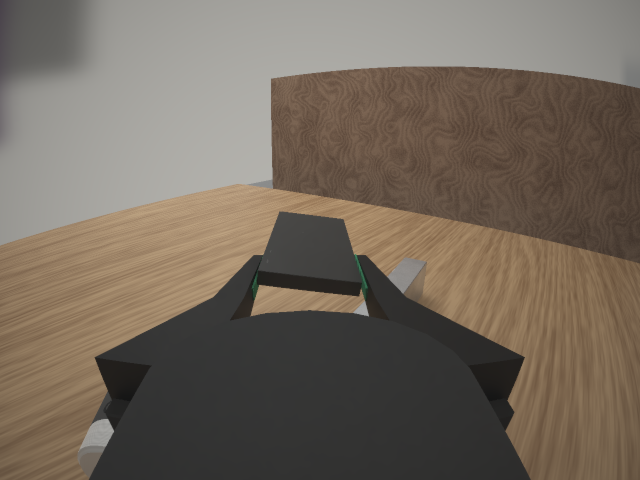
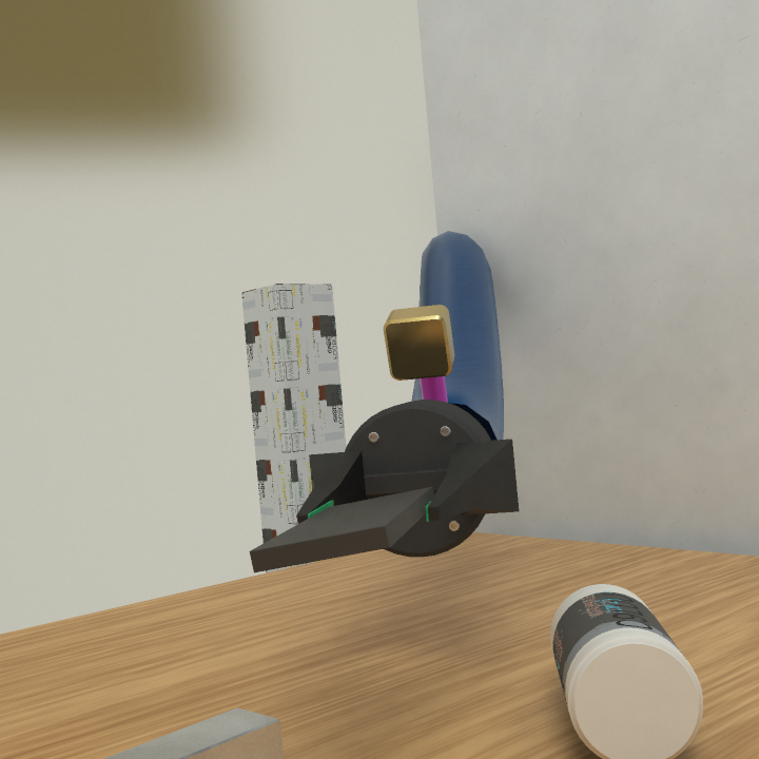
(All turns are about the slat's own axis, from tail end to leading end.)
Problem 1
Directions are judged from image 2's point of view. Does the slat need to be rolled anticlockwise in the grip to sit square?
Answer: No
